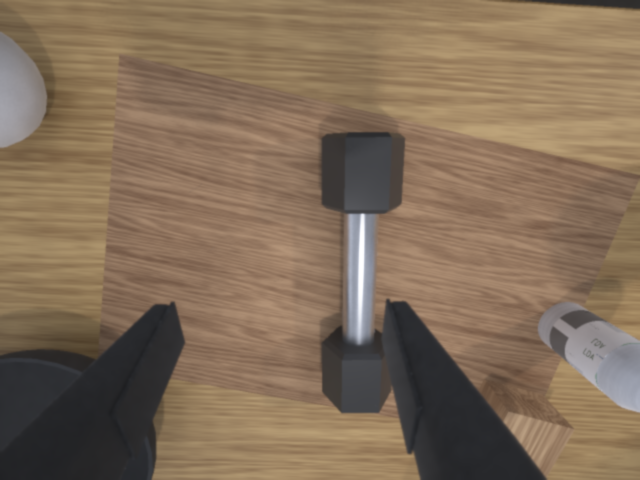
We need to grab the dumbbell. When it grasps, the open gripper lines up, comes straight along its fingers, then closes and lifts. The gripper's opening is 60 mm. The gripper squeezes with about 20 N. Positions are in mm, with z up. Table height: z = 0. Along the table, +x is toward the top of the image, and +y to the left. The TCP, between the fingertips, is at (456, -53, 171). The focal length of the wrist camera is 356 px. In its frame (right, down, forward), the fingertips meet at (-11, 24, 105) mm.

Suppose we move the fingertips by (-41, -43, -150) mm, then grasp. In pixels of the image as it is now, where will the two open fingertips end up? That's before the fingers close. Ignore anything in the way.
(319, 275) and (400, 274)

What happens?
It's held firmly, and lifts cleanly.

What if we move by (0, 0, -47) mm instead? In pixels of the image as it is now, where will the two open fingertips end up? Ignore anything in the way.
(220, 269) and (362, 268)

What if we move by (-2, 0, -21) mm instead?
(202, 299) and (372, 297)

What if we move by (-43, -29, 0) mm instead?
(283, 442) and (466, 439)

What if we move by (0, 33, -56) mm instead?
(151, 263) and (286, 261)

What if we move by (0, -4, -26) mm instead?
(218, 288) and (382, 286)

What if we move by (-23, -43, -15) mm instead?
(323, 359) and (492, 356)

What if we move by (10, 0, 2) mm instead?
(174, 292) and (386, 289)

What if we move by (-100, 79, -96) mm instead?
(124, 396) and (221, 394)
